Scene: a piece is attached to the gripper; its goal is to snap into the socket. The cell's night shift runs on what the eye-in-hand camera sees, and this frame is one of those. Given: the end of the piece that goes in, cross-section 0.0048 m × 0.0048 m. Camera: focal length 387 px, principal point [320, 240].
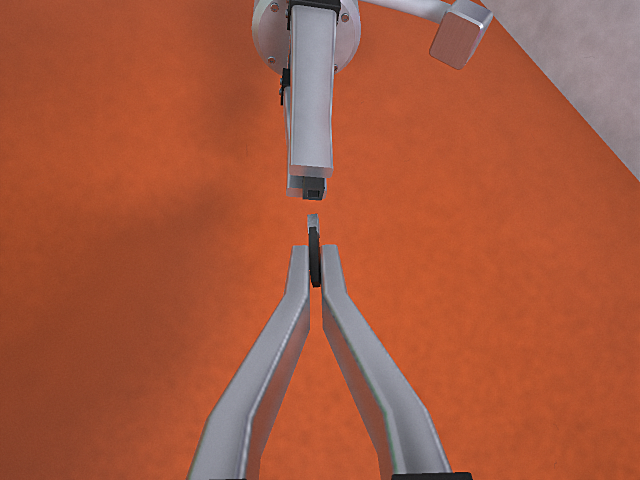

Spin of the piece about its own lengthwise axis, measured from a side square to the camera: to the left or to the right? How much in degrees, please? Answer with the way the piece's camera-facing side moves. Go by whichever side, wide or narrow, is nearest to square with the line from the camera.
Unclear from this view: somewhere between 41 deg left and 3 deg left. I'd look again from closer, or from another side.
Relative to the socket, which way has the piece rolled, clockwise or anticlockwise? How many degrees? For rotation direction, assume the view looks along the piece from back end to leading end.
Can't tell exactly from this view: somewhere between 4 deg anticlockwise and 42 deg anticlockwise. I'd look again from closer, or from another side.
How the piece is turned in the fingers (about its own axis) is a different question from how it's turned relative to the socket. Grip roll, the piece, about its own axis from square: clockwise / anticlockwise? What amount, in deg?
Unclear from this view: probably between 9 deg clockwise and 29 deg anticlockwise. A closer look or another angle would help.
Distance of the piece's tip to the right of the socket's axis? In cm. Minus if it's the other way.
-0.04
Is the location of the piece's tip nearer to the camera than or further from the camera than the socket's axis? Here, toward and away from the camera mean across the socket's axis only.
further
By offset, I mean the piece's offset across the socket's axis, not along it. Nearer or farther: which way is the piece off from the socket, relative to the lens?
Farther
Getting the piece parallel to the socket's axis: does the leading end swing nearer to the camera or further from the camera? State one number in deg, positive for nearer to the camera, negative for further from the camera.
+3
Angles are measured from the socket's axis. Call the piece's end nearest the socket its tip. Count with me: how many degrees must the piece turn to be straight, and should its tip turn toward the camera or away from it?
3 degrees, toward the camera.
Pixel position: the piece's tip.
[313, 216]
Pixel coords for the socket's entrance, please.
[313, 194]
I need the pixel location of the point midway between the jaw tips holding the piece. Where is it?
[315, 264]
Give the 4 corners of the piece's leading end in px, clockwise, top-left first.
[307, 214], [317, 213], [319, 219], [308, 220]
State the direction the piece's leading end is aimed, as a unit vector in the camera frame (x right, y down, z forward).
[-0.04, -0.84, 0.55]
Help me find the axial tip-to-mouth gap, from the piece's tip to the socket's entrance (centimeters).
1.16
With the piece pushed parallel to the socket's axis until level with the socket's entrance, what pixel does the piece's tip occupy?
[312, 196]
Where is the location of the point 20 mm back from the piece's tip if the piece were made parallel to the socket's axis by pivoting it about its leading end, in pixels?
[313, 255]
